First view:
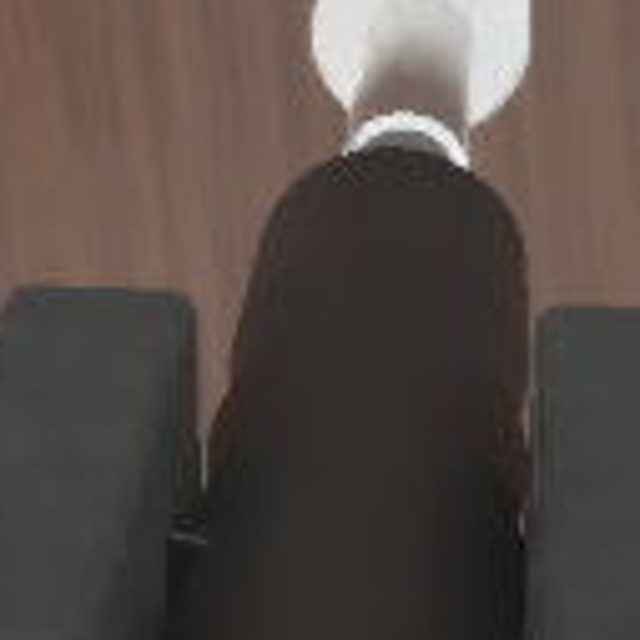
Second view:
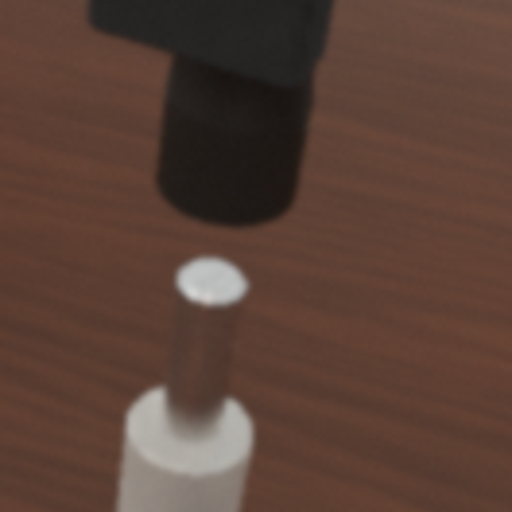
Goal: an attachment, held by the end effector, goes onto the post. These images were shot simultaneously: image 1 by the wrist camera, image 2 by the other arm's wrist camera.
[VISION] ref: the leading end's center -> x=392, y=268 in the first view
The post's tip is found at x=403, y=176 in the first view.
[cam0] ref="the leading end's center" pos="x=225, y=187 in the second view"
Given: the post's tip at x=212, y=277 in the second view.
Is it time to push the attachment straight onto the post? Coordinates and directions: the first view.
Yes. It's lined up and straight, so push it straight on.
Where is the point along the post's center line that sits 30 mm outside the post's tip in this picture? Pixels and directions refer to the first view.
x=369, y=454
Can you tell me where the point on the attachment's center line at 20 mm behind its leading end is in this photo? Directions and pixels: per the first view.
x=366, y=475
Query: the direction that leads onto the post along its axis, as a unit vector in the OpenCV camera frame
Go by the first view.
[0.02, -0.34, 0.94]
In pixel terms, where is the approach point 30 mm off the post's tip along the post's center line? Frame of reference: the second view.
x=249, y=25
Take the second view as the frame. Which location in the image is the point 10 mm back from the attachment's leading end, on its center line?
x=238, y=102
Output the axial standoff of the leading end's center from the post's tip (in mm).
11.7 mm
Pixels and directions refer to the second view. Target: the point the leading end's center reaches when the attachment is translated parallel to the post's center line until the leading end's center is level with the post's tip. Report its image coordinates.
x=212, y=277
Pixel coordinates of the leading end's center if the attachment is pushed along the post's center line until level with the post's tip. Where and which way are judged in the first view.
x=403, y=176
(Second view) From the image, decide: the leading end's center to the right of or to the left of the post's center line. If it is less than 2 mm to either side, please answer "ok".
ok
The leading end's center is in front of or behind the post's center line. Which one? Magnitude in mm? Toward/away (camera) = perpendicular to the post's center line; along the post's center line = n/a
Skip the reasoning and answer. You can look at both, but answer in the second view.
0.0 mm
